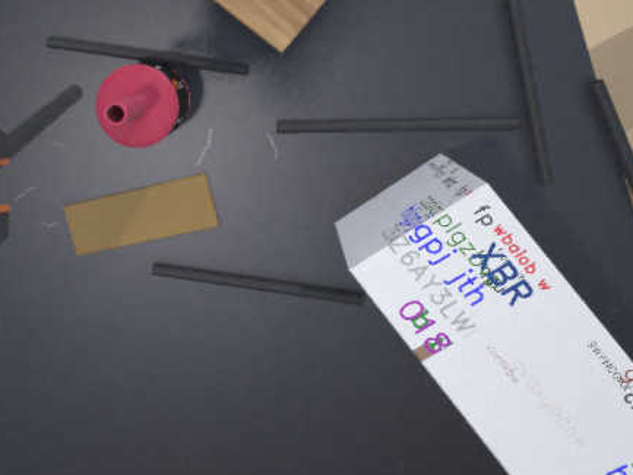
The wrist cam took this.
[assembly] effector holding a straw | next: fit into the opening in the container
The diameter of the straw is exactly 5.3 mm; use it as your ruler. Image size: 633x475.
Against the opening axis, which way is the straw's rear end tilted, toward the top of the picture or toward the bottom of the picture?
Down

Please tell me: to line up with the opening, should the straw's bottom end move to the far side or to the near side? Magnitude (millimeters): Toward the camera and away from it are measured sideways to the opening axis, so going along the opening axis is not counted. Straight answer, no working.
Near side, 3 mm

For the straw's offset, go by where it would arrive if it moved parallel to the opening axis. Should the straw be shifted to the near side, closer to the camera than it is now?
Yes

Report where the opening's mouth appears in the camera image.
(115, 114)

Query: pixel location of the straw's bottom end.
(74, 92)

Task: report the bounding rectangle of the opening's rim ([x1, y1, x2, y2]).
[106, 105, 124, 122]

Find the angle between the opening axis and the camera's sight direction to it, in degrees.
15 deg

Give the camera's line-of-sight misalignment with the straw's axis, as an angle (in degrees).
20 deg

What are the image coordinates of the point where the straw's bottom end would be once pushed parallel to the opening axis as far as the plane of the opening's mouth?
(100, 87)

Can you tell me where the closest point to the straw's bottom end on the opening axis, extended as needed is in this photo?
(92, 122)

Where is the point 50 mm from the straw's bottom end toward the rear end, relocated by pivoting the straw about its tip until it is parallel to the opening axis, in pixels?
(12, 104)
